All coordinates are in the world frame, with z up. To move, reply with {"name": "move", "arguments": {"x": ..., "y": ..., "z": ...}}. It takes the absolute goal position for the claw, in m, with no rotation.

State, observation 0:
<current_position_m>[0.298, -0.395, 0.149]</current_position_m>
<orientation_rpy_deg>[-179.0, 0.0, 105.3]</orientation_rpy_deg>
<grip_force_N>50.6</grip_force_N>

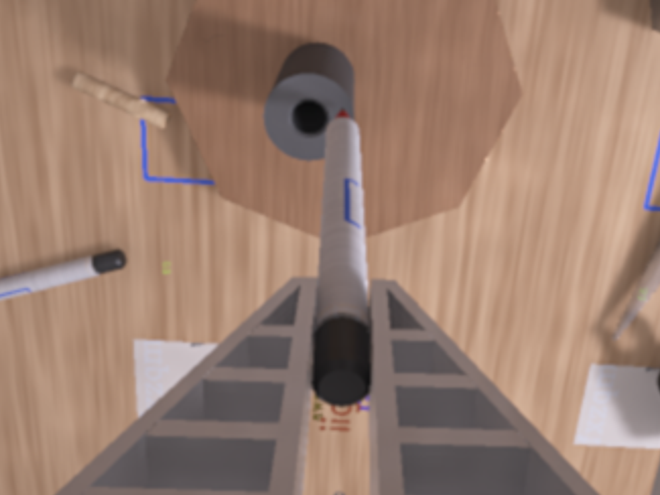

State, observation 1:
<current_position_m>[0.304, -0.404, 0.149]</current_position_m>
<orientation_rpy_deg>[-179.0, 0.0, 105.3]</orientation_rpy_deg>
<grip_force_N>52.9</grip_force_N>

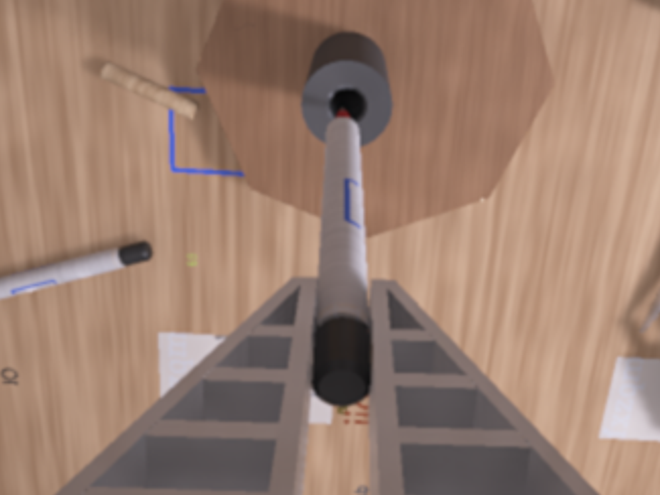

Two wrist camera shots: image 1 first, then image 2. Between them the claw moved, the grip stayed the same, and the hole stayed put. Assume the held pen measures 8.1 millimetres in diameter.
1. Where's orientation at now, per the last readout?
[-179.0, 0.0, 105.3]
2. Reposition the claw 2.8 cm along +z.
{"name": "move", "arguments": {"x": 0.304, "y": -0.404, "z": 0.177}}
